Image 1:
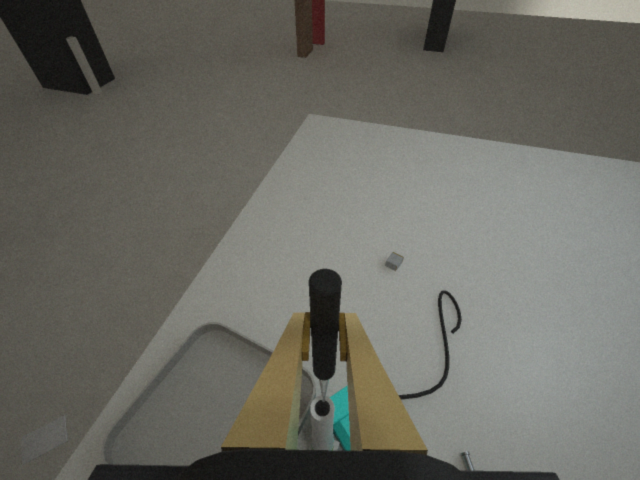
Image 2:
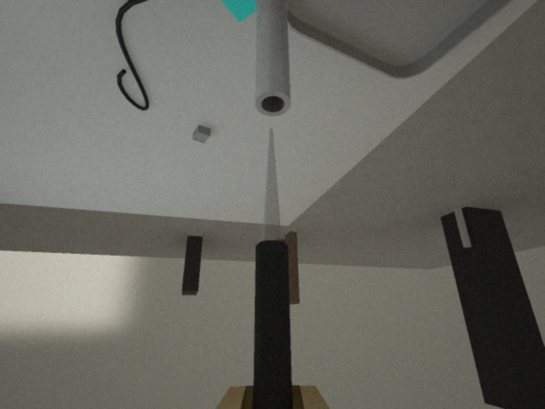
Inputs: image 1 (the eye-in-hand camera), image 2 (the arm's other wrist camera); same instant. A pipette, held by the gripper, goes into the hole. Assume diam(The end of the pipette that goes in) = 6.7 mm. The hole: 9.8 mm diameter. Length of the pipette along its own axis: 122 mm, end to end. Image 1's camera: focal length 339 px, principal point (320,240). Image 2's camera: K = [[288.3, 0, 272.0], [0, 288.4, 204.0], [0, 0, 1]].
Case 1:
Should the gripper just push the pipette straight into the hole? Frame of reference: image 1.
Yes. It's lined up and straight, so slide it straight in.
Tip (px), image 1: (323,400)
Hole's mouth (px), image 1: (322,408)
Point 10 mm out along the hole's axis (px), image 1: (322,402)
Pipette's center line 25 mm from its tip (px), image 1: (323,385)
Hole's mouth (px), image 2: (272,104)
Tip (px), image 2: (271,129)
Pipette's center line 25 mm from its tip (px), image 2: (271,185)
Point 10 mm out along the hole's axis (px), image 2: (273,124)
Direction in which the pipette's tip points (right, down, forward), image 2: [-0.01, -0.93, 0.37]
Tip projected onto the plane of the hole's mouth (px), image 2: (270,105)
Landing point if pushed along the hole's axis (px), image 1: (323,407)

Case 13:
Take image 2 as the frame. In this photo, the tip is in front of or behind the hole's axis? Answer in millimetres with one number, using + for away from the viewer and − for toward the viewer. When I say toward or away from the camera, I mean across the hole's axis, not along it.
0

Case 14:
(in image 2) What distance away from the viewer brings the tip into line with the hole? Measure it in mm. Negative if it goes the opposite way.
0
